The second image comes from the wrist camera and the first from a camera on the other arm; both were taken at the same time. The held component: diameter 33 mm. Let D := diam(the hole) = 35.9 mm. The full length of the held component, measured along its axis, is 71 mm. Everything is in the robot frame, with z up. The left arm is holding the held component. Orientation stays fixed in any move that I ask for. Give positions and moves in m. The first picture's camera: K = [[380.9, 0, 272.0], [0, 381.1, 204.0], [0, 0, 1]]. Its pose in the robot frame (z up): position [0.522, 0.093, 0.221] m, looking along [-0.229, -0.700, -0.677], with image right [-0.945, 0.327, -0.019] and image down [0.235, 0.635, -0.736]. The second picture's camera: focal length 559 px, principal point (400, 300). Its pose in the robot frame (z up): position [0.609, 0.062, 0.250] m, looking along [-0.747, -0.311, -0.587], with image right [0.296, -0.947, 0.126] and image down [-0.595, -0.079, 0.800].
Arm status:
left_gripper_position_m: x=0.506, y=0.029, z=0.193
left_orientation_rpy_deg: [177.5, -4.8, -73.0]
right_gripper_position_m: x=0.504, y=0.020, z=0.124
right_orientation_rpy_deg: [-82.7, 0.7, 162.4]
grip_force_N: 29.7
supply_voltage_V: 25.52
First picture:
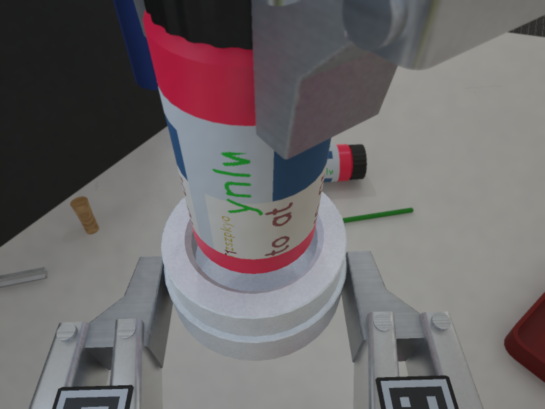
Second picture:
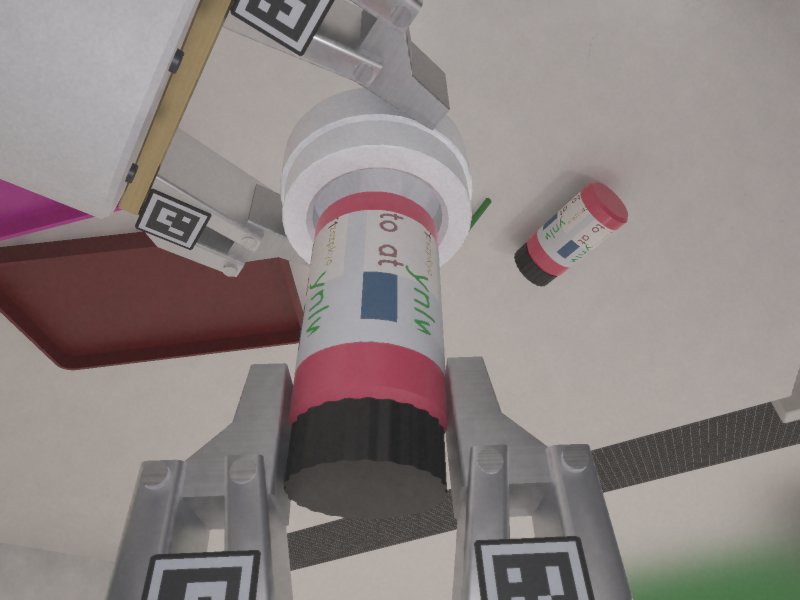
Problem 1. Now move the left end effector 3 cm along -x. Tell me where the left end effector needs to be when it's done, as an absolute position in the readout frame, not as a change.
x=0.476, y=0.029, z=0.193
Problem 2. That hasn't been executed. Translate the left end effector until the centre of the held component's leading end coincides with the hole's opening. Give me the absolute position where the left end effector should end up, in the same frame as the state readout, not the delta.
x=0.506, y=0.028, z=0.190
